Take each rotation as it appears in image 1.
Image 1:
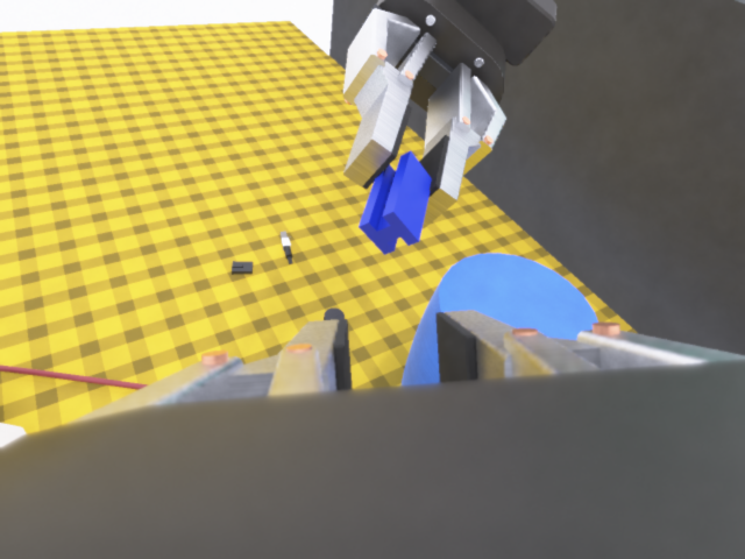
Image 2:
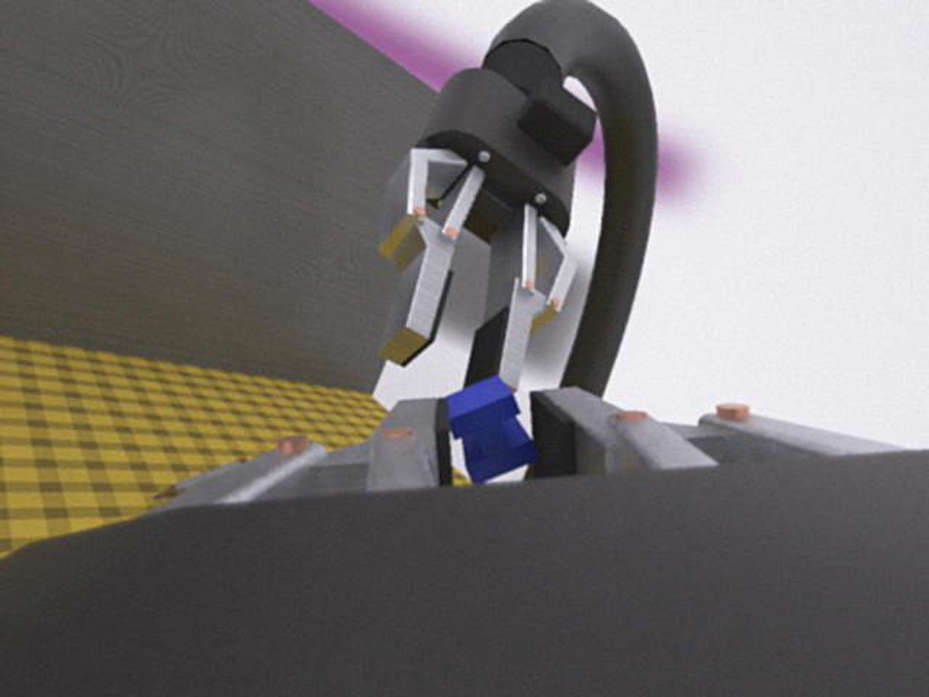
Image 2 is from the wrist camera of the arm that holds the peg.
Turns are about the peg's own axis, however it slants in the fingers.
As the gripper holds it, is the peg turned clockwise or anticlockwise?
Clockwise
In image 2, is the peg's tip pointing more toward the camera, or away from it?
Away
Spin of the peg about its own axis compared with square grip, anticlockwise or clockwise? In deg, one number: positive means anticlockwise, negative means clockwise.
-18
